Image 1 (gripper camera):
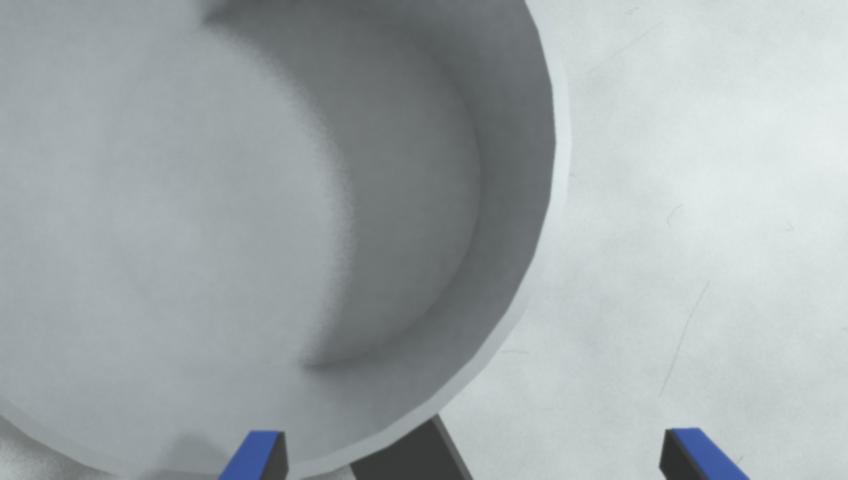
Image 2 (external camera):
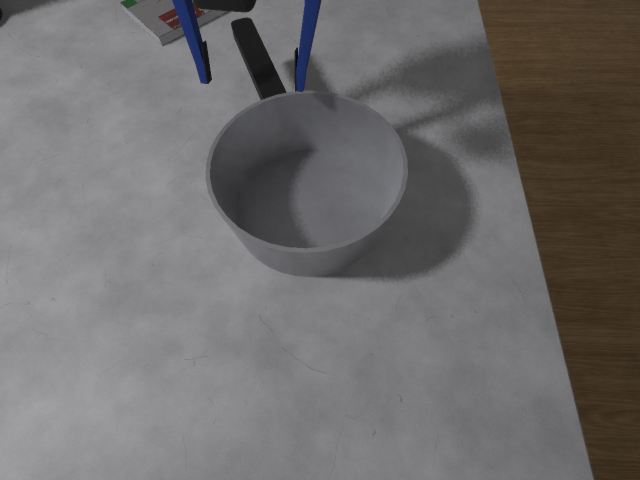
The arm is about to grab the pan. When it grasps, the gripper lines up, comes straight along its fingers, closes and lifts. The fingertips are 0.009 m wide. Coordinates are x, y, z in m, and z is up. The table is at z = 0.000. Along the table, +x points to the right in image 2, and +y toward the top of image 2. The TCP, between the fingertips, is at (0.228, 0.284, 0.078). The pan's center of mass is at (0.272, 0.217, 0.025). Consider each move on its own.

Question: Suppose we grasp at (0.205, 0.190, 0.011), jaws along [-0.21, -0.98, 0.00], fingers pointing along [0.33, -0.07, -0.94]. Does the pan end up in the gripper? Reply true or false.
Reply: false

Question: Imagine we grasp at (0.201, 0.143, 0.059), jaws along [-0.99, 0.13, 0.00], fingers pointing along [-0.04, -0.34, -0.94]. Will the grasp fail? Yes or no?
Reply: Yes

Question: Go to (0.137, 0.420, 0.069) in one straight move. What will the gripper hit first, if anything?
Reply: Nothing

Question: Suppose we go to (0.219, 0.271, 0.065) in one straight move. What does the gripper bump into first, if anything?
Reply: Nothing
